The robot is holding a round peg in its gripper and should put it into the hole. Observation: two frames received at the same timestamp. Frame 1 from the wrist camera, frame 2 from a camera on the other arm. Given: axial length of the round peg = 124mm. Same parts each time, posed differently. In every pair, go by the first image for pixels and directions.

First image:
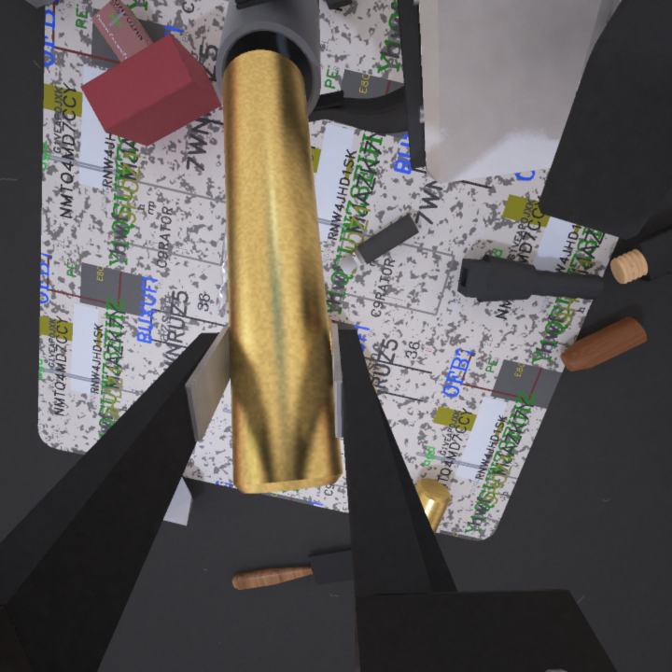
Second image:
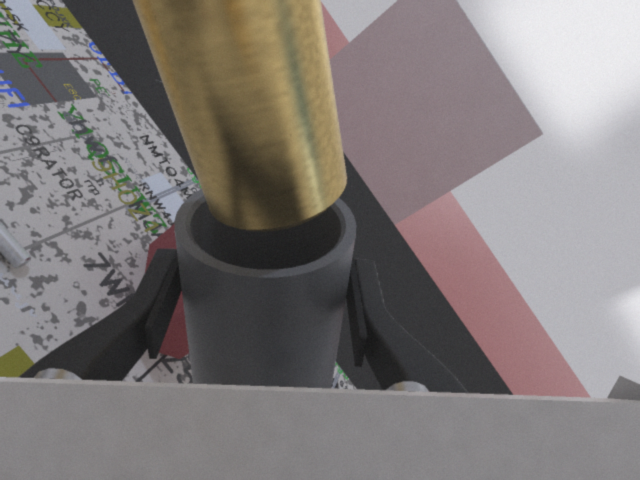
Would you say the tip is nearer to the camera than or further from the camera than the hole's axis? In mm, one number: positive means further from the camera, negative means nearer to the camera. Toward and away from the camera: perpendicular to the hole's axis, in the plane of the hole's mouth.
-1.7

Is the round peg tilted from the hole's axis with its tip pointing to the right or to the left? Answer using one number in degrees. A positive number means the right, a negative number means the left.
-7

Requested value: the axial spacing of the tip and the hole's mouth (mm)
4.9

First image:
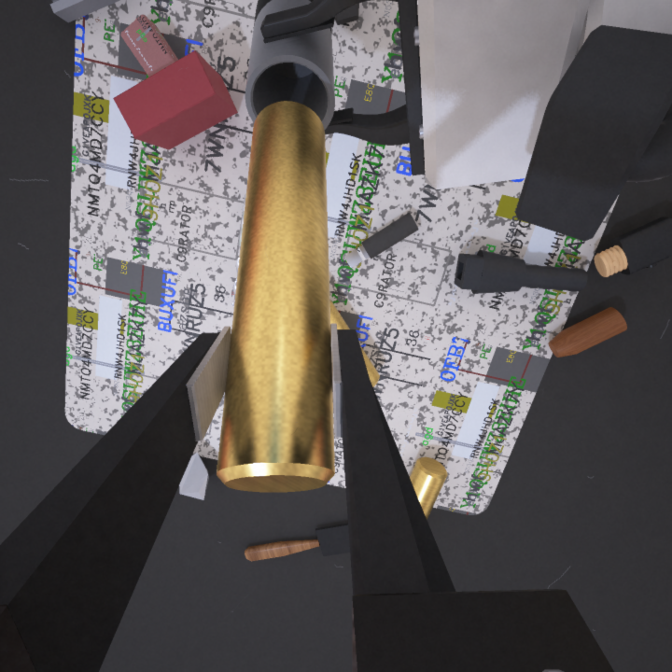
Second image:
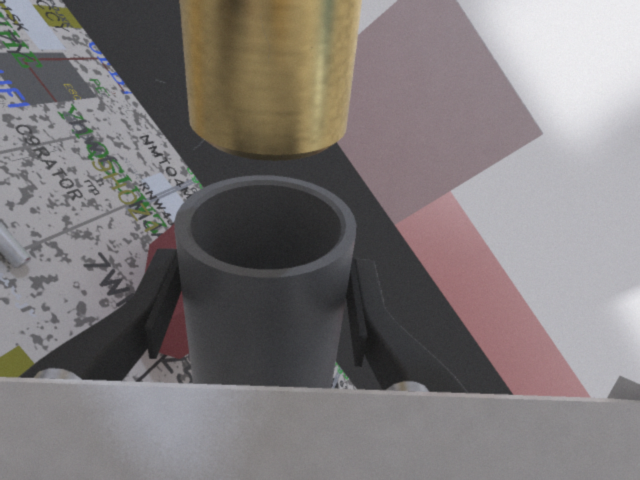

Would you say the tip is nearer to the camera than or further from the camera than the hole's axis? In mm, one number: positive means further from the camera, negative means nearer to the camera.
0.0

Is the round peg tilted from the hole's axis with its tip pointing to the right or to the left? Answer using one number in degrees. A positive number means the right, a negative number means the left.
0

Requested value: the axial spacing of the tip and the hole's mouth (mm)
18.1

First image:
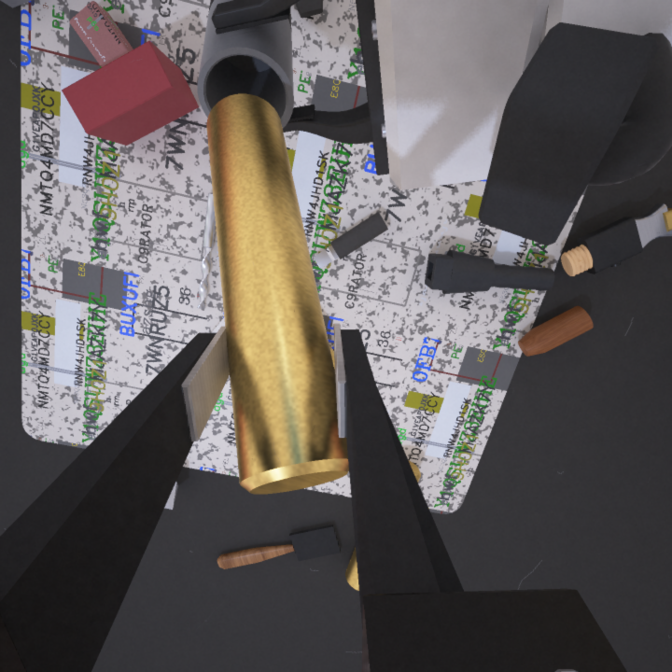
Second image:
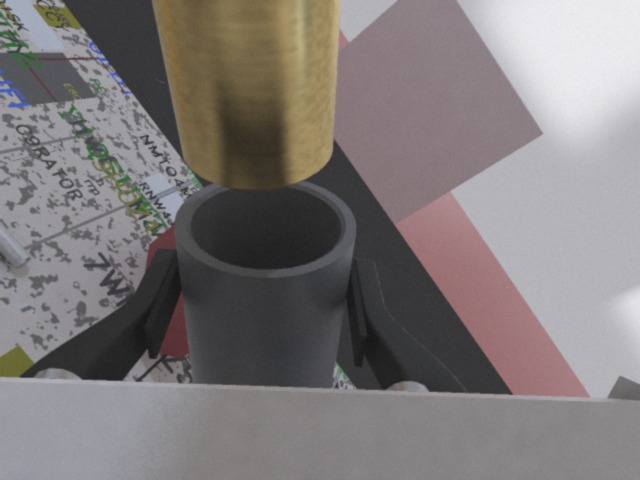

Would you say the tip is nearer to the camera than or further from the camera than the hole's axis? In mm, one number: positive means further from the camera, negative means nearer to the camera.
2.0

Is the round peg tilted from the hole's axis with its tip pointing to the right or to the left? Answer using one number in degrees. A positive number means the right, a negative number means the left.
-8

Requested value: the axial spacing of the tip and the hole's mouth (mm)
13.2
